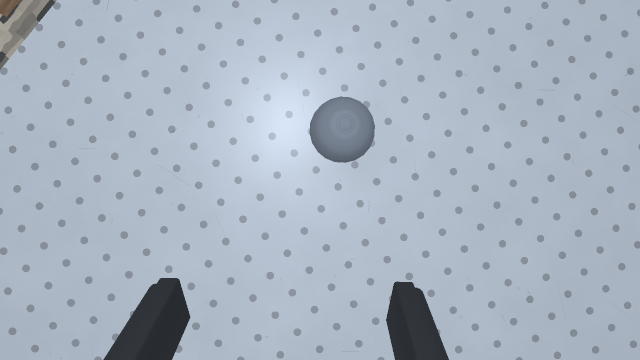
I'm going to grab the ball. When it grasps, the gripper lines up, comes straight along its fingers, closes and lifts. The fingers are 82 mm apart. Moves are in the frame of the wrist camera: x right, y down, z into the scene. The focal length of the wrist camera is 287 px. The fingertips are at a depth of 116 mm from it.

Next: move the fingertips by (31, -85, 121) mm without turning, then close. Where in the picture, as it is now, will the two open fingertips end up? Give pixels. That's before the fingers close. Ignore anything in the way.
(292, 134) and (391, 136)

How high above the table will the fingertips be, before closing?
29 mm

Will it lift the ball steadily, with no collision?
Yes.

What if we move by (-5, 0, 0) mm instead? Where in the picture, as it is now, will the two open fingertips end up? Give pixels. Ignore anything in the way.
(172, 298) and (376, 301)

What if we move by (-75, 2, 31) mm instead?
(66, 278) and (228, 280)

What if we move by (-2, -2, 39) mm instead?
(216, 264) and (368, 267)

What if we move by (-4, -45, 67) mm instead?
(228, 183) and (357, 186)
